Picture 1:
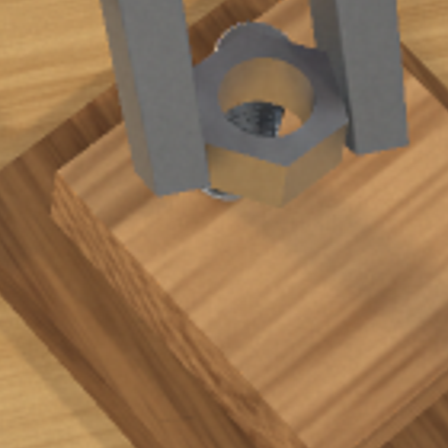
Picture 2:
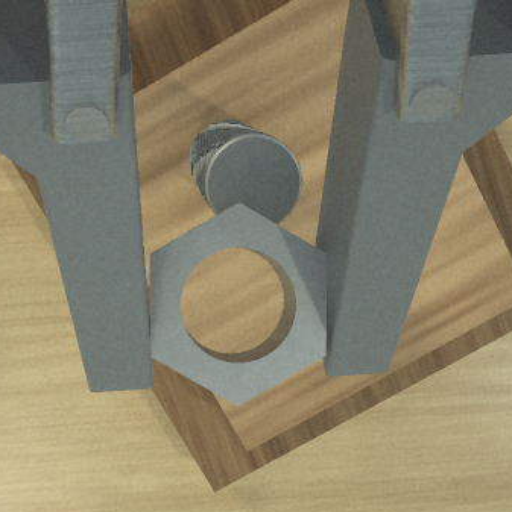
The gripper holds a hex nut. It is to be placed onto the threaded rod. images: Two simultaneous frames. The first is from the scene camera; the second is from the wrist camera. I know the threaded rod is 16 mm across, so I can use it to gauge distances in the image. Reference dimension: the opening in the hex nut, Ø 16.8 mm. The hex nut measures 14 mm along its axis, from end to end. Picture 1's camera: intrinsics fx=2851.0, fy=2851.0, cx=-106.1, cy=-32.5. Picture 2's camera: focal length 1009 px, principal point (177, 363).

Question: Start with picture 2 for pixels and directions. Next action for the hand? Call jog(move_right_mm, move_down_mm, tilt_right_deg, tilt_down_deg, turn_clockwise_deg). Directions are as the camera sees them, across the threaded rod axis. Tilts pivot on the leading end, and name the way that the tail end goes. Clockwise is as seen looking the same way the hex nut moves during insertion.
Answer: jog(3.8, -17.9, 1, 9, 0)
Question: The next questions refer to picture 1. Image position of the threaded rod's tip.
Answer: (256, 58)
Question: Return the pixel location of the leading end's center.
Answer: (260, 140)
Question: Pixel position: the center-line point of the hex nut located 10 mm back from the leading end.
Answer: (264, 108)
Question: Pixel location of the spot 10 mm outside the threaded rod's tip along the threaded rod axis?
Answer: (262, 33)
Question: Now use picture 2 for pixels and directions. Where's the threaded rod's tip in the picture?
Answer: (253, 184)
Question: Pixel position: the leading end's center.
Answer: (230, 300)
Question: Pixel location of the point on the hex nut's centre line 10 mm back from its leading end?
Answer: (236, 304)
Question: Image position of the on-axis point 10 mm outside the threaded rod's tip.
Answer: (261, 191)
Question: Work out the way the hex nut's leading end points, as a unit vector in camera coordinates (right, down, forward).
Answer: [-0.03, -0.11, 0.99]
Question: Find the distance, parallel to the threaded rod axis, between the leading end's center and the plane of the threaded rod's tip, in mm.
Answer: 4.0 mm
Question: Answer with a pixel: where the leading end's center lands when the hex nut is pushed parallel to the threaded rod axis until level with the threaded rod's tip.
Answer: (228, 295)
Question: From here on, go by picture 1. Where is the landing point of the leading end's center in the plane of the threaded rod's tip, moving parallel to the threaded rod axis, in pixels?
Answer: (257, 149)
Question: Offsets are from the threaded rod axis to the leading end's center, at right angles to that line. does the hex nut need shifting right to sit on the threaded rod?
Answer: no
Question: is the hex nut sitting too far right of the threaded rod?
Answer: yes
